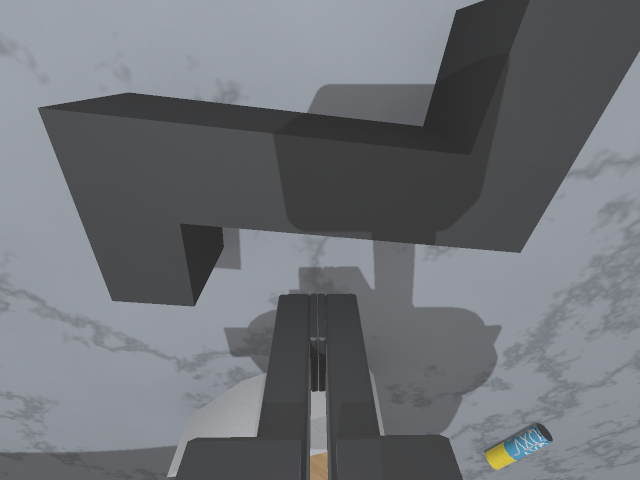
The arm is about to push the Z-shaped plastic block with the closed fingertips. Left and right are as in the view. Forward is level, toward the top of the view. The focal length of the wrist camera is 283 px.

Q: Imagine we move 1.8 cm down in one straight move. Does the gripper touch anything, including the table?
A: No

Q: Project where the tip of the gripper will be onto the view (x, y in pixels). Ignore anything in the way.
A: (317, 283)
